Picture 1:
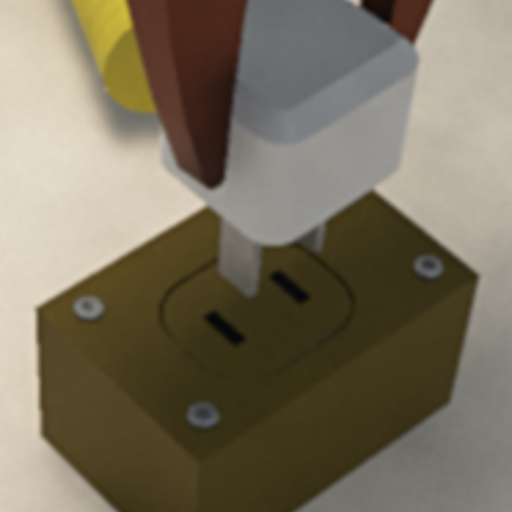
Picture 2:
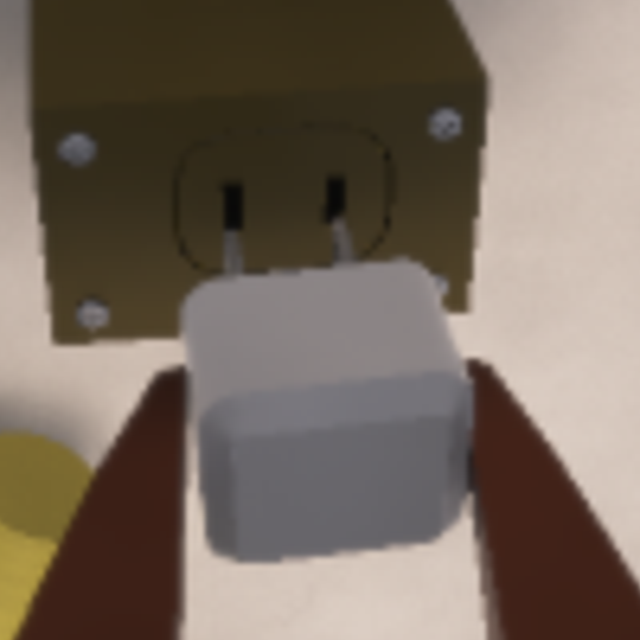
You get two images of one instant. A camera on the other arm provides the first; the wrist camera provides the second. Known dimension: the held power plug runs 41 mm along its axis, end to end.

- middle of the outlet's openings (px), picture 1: (257, 307)
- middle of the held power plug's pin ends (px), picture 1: (270, 262)
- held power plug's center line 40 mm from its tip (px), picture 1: (292, 43)
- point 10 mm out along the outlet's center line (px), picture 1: (262, 260)
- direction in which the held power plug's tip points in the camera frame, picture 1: [-0.04, 0.61, 0.79]
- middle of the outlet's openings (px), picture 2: (283, 203)
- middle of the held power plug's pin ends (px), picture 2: (284, 245)
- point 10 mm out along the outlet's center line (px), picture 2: (295, 251)
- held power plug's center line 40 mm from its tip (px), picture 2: (340, 486)
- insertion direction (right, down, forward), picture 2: [-0.12, -0.53, 0.84]
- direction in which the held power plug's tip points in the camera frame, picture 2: [-0.12, -0.53, 0.84]
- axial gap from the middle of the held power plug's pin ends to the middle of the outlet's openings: 0.9 cm
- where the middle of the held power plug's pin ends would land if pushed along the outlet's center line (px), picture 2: (273, 201)
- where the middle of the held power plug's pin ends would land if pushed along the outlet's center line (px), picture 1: (265, 305)
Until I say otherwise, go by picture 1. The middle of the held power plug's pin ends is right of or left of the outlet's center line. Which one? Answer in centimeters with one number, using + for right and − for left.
0.1
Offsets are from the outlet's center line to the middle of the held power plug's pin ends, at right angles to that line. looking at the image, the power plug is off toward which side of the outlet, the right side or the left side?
the right side
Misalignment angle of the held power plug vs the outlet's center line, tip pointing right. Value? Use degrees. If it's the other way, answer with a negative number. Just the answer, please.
0
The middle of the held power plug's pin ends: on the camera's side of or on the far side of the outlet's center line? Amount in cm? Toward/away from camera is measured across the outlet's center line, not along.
far side, 0.1 cm
